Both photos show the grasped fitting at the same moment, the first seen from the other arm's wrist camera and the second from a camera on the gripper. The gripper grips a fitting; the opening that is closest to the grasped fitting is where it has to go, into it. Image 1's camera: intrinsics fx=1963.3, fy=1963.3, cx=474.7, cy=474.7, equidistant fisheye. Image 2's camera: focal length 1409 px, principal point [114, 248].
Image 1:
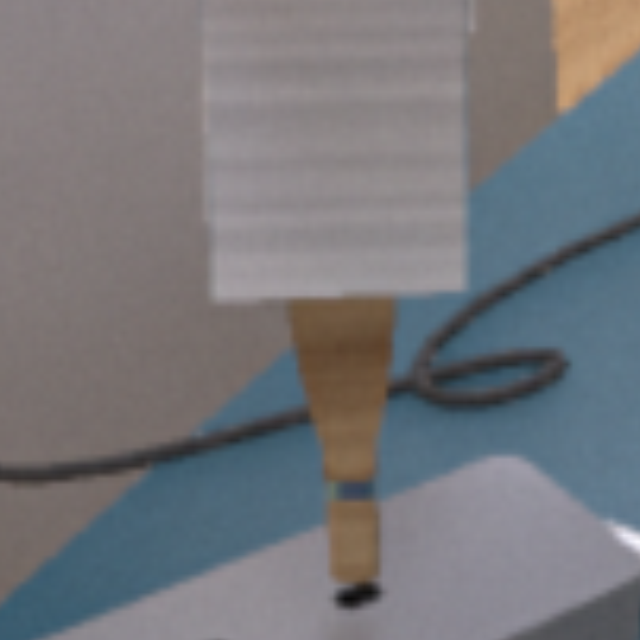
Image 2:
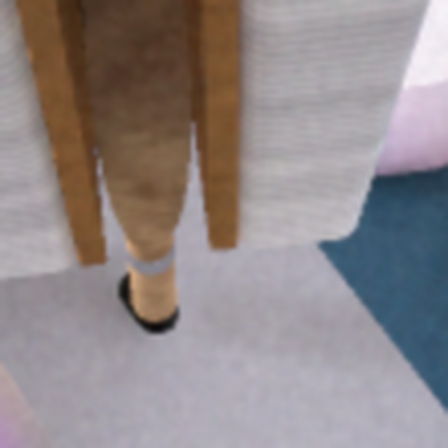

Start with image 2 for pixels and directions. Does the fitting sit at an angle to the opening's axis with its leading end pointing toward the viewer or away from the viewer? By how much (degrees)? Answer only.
away, 5°

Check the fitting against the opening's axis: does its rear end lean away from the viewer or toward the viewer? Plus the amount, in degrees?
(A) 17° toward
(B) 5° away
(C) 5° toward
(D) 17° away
C

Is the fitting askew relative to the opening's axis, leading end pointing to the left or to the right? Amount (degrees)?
right, 9°

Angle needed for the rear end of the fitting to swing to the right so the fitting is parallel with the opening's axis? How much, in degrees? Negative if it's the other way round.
9

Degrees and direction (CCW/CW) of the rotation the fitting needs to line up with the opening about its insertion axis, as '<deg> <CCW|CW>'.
29 CCW

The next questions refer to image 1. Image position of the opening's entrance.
[358, 595]

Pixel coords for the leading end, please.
[356, 574]

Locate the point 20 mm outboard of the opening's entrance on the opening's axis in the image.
[354, 414]

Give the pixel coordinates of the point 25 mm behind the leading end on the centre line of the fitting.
[341, 317]

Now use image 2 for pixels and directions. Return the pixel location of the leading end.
[153, 288]

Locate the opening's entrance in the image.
[148, 302]

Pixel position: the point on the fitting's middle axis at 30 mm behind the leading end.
[133, 47]

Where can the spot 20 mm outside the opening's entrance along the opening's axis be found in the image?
[200, 156]

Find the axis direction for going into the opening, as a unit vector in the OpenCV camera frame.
[-0.12, 0.43, 0.90]

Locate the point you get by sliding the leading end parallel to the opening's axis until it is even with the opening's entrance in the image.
[148, 303]

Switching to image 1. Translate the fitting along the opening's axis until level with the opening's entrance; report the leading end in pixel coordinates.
[356, 595]

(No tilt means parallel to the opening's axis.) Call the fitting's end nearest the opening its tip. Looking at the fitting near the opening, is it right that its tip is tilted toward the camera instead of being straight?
Yes
